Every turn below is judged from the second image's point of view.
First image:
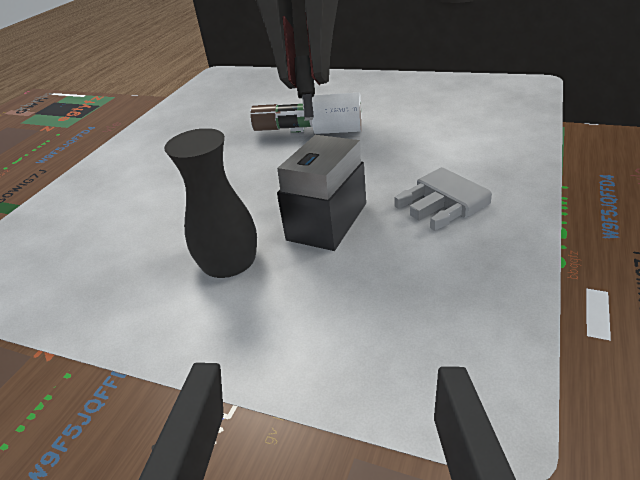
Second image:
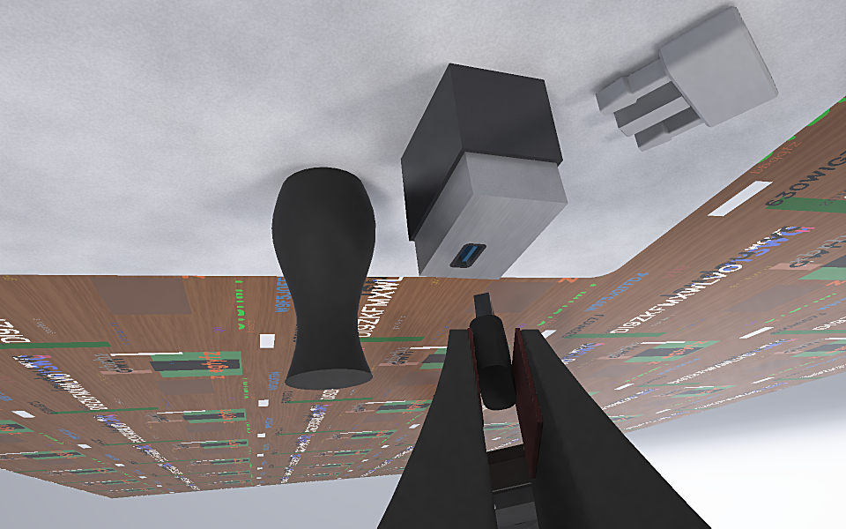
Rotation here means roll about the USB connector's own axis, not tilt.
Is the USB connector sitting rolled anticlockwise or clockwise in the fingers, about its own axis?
anticlockwise
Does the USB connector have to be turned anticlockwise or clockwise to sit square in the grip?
clockwise
